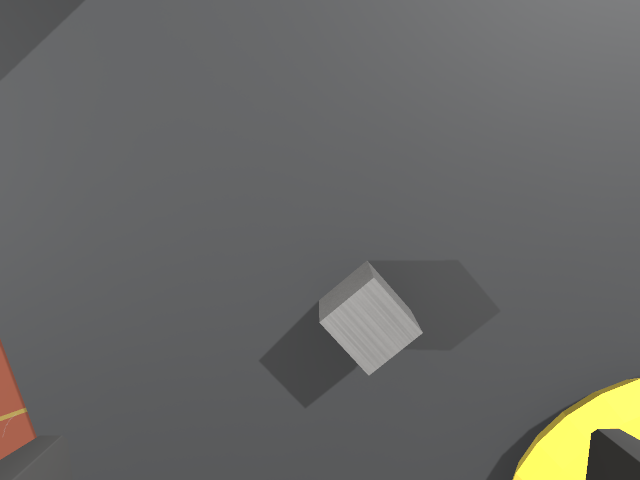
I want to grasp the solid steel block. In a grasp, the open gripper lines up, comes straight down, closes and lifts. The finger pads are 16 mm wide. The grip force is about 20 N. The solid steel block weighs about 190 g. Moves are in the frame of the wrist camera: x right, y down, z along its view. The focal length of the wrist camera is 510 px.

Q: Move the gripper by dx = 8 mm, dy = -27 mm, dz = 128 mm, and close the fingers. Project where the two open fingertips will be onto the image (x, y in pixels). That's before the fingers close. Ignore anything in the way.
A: (231, 276) and (452, 274)

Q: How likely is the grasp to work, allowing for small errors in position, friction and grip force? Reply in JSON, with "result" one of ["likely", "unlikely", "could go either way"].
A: {"result": "unlikely"}

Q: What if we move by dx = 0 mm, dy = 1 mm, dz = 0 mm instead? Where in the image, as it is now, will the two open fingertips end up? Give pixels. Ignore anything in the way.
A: (71, 476) and (587, 469)

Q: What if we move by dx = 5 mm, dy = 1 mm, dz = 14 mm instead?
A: (124, 446) and (576, 441)

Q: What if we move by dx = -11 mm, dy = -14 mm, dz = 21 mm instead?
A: (69, 366) and (492, 361)

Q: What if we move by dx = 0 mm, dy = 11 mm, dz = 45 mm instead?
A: (152, 436) and (502, 432)

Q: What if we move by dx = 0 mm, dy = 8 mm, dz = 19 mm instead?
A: (112, 467) and (543, 461)

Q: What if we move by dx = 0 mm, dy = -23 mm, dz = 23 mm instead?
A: (120, 324) and (535, 320)
